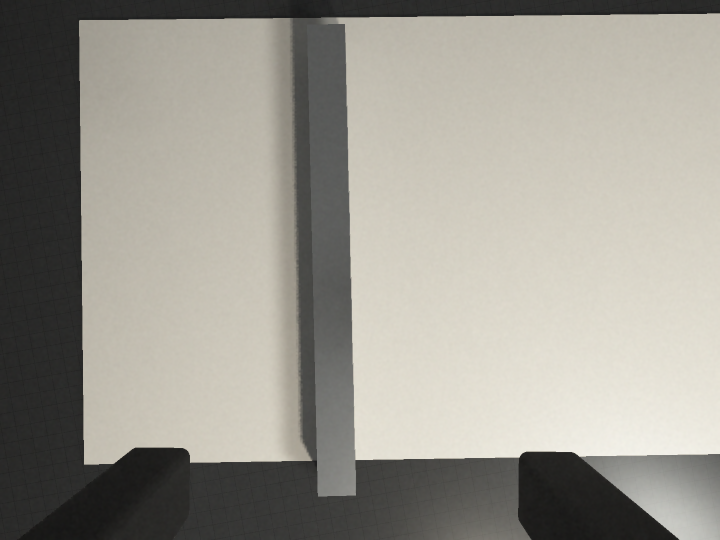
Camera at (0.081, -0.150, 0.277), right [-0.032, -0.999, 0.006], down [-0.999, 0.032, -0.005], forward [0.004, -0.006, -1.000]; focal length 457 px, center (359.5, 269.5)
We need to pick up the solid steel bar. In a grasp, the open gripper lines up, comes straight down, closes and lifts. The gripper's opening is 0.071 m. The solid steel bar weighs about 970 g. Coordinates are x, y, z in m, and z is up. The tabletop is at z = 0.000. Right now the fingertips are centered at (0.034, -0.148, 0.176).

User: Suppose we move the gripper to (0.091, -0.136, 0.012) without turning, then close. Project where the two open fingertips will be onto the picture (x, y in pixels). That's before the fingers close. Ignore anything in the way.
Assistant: (270, 254) and (393, 256)

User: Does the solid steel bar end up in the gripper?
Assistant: Yes.
